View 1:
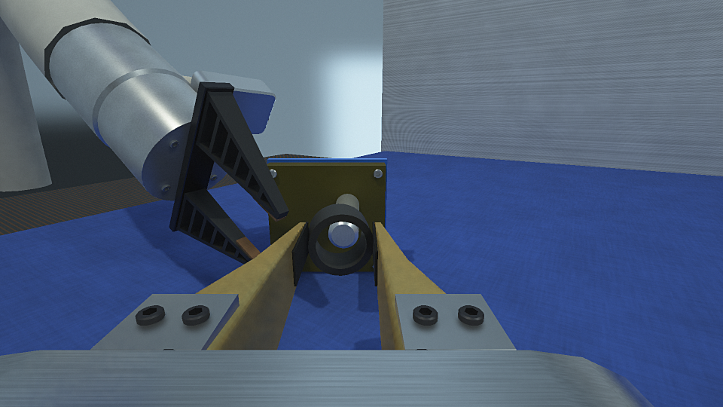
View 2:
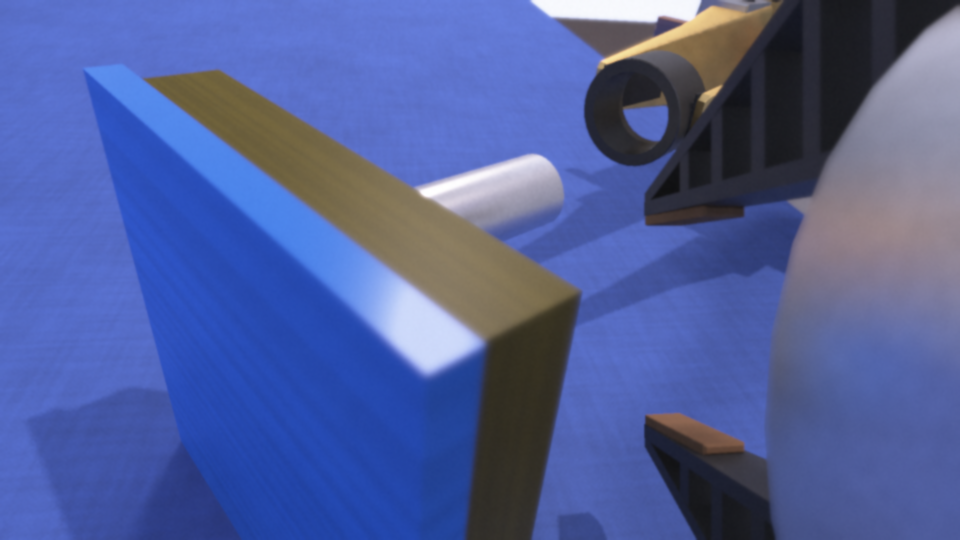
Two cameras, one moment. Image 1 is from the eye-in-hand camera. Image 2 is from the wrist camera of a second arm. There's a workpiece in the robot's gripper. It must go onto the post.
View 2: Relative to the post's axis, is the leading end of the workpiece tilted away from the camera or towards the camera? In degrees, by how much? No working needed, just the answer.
towards, 7°

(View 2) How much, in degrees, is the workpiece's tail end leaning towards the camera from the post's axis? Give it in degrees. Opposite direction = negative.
-7

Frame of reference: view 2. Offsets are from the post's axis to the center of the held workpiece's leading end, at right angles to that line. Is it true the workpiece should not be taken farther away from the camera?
No

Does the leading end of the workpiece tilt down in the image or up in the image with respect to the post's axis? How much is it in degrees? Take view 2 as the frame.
down, 4°

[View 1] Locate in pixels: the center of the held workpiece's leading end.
(338, 232)

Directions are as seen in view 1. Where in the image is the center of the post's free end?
(343, 235)

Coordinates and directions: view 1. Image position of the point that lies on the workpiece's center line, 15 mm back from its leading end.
(341, 245)

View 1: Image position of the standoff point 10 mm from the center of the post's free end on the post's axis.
(342, 242)

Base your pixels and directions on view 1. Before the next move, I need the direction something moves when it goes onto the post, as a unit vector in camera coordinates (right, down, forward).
[0.00, -0.27, 0.96]

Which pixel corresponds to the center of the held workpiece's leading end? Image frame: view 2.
(629, 114)

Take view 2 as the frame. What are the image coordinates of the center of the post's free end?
(542, 187)

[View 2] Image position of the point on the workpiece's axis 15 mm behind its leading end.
(656, 103)

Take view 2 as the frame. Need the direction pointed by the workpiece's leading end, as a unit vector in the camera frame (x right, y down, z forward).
[-0.64, 0.36, -0.67]

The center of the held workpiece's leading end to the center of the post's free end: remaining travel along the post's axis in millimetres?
29.1 mm

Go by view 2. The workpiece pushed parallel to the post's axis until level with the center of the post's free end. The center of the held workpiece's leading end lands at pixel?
(551, 135)

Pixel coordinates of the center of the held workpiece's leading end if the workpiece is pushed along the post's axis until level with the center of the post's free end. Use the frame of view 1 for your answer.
(342, 212)

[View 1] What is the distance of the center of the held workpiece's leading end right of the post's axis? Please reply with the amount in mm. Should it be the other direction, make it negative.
-2.4

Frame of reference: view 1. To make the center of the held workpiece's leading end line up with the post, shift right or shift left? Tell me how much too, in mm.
right, 2.4 mm
